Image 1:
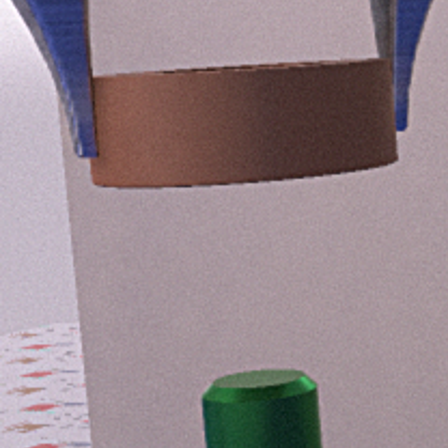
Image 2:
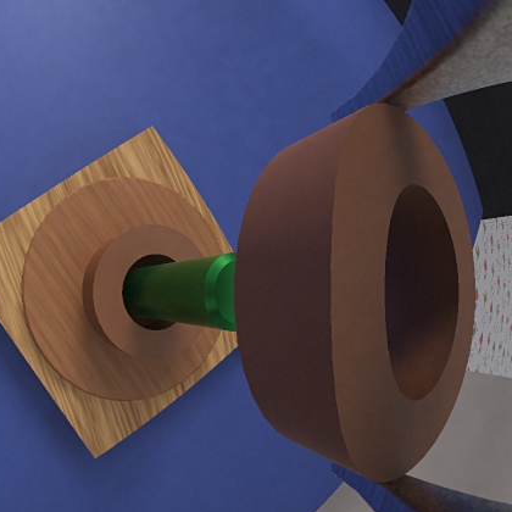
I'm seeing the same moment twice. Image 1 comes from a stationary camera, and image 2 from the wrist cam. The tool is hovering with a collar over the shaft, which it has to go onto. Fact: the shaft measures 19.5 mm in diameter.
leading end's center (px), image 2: (343, 292)
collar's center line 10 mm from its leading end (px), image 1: (243, 111)
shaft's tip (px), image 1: (258, 378)
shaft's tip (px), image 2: (239, 291)
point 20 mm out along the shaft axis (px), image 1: (248, 262)
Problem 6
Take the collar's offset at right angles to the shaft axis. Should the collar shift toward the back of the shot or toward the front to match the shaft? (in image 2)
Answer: Toward the back
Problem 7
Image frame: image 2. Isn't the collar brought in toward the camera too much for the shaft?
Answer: Yes
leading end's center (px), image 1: (248, 171)
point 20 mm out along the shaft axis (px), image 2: (295, 291)
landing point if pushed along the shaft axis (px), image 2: (228, 292)
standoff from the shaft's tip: 35.8 mm
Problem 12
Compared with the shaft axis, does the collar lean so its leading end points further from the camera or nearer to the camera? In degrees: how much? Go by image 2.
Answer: 0 deg
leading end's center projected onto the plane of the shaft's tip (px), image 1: (266, 381)
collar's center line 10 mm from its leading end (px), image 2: (390, 292)
